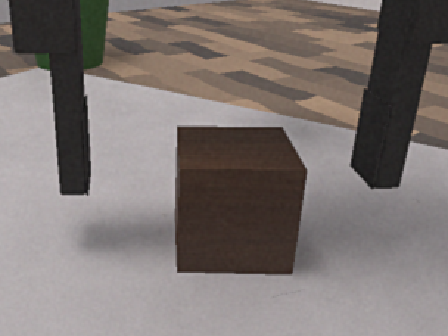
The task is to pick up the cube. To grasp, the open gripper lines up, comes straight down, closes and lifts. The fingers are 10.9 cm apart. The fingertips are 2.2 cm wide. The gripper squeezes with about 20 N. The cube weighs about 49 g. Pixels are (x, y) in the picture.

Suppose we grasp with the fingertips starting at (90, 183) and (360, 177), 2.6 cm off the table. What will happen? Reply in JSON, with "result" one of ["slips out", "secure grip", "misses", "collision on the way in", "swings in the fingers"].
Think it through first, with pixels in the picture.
Way in: clear.
The fingers overlap it by 1.7 cm from their tips.
Width at the pads: 4.3 cm
Once gripped, the pads press on it head-on.
Weight: about 49 g
Center of mass: (231, 196), 0.6 cm horizontally from the middle of where it's gripped
The pads can hold that.
Answer: {"result": "secure grip"}
